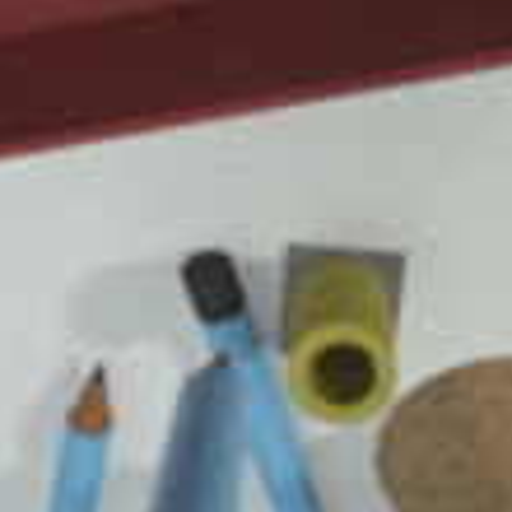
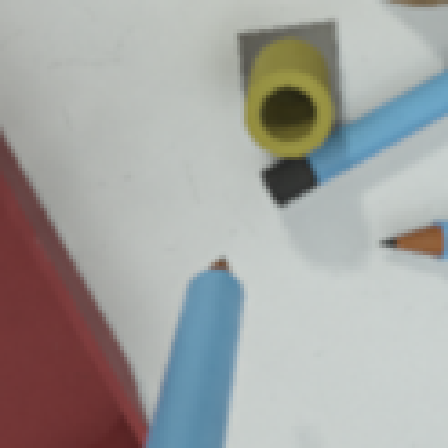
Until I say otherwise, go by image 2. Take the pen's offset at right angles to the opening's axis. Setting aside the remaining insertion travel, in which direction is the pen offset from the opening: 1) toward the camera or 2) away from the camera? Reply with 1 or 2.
2

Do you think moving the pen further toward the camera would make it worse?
No

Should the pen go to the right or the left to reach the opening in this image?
The right

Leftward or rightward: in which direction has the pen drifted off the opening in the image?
Leftward
